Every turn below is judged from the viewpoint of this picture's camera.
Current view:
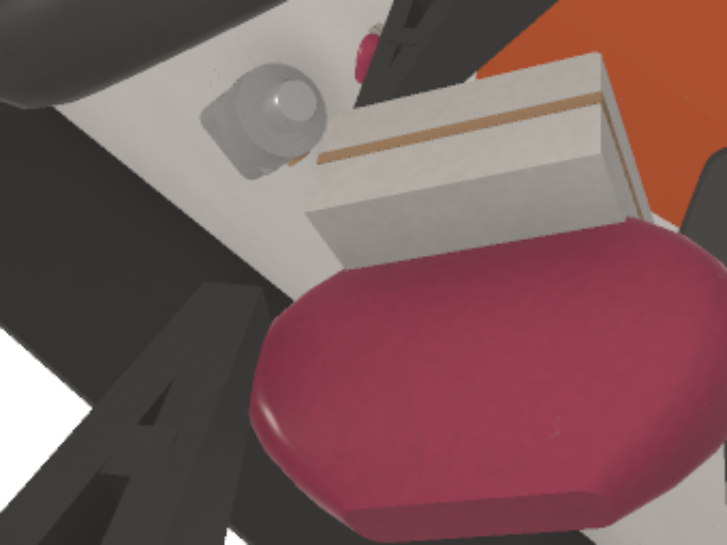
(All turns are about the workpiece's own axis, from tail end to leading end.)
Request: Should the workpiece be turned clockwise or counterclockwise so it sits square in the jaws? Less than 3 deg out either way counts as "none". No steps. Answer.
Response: Clockwise
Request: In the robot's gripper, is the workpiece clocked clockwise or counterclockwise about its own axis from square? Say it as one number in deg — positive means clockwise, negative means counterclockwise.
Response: -22
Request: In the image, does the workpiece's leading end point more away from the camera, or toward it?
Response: Away
